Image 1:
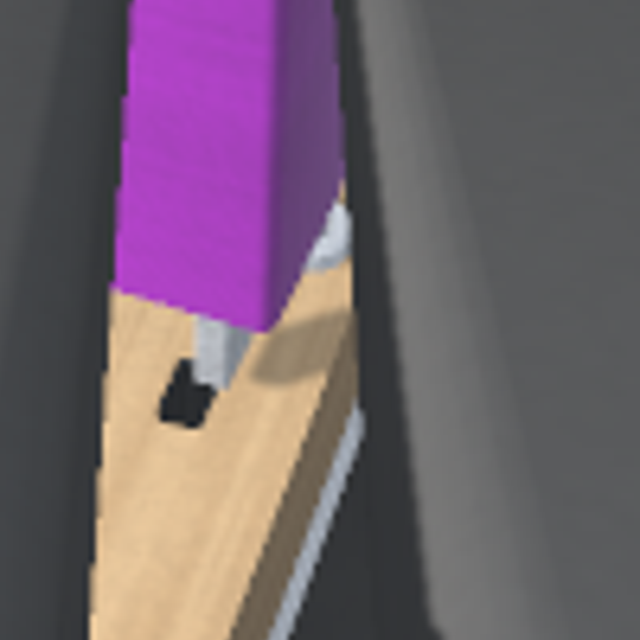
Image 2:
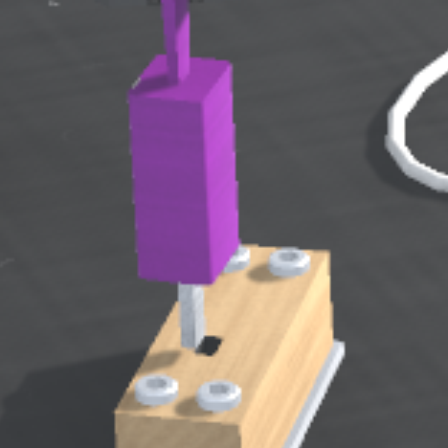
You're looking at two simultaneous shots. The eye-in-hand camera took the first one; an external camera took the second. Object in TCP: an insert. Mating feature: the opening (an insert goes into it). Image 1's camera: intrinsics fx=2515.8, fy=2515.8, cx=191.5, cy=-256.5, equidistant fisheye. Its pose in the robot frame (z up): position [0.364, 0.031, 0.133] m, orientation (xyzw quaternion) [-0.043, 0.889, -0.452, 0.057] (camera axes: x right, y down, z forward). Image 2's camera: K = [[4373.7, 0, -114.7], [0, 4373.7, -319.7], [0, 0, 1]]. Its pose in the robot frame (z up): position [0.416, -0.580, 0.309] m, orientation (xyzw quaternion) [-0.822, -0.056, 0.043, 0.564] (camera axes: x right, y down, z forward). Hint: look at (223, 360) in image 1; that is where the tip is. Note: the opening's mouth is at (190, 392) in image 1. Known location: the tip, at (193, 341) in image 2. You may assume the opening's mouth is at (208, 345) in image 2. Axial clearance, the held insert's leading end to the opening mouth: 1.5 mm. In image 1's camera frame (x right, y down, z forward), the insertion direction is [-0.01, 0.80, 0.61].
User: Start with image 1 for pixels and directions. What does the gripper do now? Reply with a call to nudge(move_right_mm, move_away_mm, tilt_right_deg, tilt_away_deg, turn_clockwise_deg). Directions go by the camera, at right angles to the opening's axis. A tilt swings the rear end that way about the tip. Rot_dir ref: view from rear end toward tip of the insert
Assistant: nudge(-1.9, -1.3, 1, 0, -3)
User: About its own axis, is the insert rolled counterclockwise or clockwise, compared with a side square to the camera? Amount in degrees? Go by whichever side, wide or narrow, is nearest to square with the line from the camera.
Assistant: 20° clockwise
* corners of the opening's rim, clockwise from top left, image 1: (181, 356), (224, 367), (199, 429), (155, 417)
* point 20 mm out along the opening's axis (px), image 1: (194, 168)
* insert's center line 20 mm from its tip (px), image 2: (186, 206)
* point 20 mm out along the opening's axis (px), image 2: (199, 211)
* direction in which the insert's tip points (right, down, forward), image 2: [0.07, 0.94, 0.33]
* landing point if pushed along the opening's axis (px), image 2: (194, 351)
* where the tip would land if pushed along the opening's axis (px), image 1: (223, 376)
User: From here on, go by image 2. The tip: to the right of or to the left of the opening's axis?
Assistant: left
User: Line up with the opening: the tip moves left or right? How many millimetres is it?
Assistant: 2 mm right
